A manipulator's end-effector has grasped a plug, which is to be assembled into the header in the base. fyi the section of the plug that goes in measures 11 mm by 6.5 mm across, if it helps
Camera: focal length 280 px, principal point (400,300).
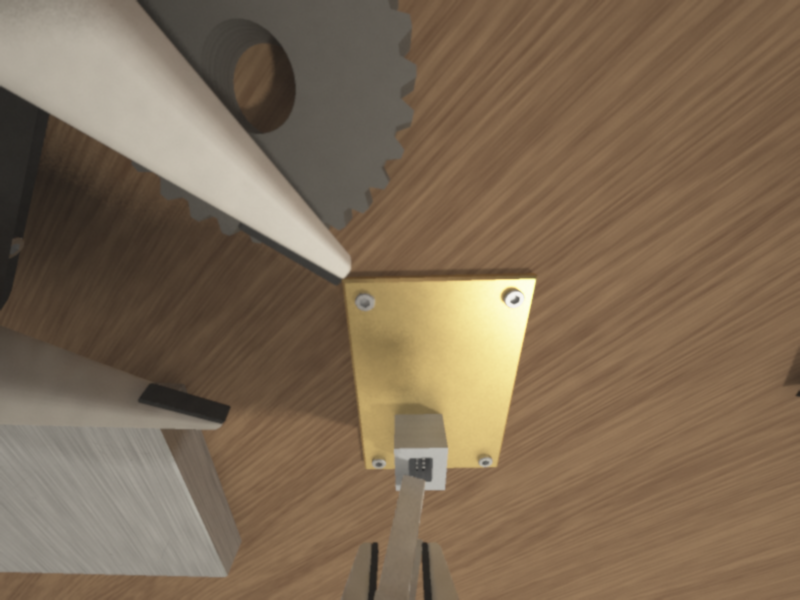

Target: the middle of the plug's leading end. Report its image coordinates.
(413,487)

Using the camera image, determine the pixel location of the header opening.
(420,470)

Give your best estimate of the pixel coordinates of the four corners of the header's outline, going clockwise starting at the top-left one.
(408,457), (433,457), (432,482), (408,482)

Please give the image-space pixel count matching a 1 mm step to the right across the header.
3.4

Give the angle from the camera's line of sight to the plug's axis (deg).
61

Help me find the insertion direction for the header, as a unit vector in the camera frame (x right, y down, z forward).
[0.00, -0.44, 0.90]

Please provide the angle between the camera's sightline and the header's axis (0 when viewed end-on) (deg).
58

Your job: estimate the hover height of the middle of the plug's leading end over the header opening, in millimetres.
3.1

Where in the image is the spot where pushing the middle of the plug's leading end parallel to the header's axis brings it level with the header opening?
(412,476)

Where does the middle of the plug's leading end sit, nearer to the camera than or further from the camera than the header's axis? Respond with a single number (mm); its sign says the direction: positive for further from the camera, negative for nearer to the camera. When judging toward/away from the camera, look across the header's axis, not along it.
2.9

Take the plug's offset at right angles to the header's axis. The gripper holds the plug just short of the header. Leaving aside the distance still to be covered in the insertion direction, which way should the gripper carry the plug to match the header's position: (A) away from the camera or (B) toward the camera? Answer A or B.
B

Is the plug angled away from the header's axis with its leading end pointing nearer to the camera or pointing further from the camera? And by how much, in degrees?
0°

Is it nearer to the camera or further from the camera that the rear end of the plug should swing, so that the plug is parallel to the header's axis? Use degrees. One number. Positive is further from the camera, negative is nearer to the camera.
0

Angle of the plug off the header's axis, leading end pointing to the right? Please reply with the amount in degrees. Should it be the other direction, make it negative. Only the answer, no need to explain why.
13

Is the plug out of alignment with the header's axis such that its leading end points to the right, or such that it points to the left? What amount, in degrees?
13° right

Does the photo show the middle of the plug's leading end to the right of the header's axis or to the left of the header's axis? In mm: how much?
2.5 mm left

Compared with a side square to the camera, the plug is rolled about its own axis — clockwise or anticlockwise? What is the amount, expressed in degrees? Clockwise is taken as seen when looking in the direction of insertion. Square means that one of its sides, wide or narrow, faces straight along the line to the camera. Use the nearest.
2° anticlockwise

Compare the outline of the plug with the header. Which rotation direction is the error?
Clockwise

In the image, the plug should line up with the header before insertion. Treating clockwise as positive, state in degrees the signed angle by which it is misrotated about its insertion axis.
+4°

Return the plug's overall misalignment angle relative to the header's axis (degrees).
13

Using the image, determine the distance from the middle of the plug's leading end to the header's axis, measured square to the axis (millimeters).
3.8
